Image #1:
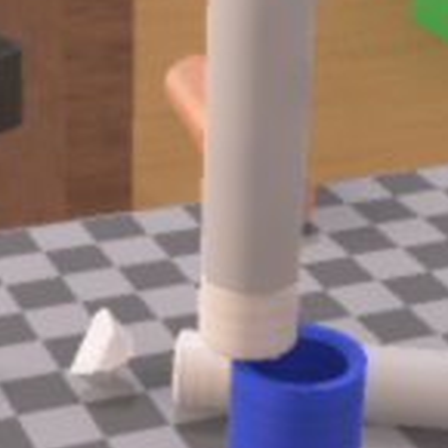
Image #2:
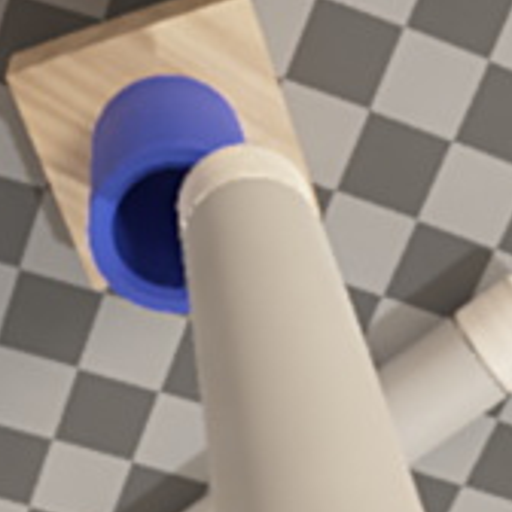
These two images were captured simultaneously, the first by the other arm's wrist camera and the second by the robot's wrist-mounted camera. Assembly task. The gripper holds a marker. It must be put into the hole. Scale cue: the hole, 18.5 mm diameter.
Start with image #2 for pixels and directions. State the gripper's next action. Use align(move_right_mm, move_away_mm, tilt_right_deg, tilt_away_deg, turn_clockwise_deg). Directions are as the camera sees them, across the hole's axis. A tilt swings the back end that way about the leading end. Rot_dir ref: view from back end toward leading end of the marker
align(-9.7, 2.9, 0, 0, 0)
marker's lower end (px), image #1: (247, 339)
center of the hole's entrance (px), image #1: (298, 355)
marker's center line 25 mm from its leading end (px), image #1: (252, 218)
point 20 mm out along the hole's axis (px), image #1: (304, 258)
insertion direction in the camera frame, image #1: [-0.01, 0.92, 0.40]
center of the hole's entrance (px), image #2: (177, 232)
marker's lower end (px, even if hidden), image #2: (244, 204)
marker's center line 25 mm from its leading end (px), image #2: (261, 273)
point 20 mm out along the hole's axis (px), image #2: (184, 288)
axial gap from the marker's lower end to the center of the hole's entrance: 1.0 mm
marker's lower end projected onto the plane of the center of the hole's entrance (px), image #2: (243, 201)
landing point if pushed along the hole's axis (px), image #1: (247, 344)
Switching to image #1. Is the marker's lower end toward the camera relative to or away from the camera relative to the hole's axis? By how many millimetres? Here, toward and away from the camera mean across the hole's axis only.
3.0 mm away
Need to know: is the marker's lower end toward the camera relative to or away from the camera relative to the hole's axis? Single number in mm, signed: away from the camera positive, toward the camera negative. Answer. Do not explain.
3.0
